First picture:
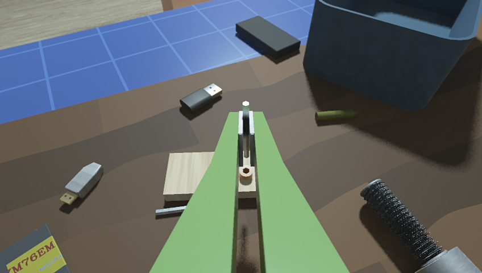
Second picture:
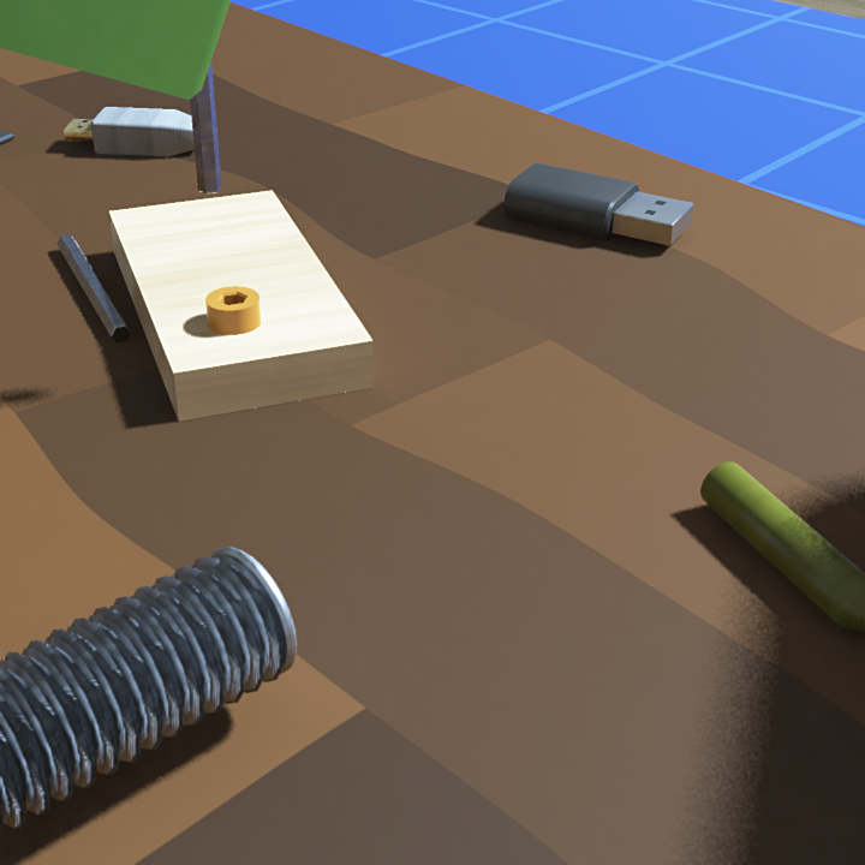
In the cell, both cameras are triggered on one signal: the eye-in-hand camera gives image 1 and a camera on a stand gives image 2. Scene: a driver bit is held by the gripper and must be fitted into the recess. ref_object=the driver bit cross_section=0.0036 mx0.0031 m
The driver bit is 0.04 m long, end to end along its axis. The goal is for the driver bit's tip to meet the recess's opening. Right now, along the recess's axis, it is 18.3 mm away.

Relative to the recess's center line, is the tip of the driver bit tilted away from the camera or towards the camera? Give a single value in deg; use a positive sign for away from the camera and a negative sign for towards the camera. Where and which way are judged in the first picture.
0

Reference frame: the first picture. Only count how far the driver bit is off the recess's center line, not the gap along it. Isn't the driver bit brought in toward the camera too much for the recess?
Yes

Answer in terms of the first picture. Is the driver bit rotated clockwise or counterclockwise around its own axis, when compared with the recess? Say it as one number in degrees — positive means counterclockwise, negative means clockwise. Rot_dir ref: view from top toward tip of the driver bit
-2

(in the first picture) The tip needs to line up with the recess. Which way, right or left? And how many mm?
0.1 mm left
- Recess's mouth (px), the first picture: (246, 170)
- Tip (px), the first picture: (246, 156)
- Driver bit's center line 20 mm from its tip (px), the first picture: (246, 132)
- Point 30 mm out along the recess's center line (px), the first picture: (246, 140)
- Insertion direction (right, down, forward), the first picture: [-0.02, 0.65, 0.76]
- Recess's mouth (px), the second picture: (232, 298)
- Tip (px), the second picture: (210, 190)
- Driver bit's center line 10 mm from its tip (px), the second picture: (204, 125)
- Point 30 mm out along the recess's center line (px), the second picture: (218, 112)
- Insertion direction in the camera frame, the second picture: [-0.01, 0.84, 0.54]
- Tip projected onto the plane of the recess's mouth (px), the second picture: (219, 299)
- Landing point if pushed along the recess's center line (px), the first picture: (246, 173)

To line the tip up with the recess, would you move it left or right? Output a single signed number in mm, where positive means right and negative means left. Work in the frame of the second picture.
+2.1

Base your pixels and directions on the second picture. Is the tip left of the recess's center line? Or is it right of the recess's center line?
Left

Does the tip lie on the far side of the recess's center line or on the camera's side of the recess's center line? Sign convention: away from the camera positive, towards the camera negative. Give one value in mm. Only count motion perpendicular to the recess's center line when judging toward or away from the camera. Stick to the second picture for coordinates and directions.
-0.3
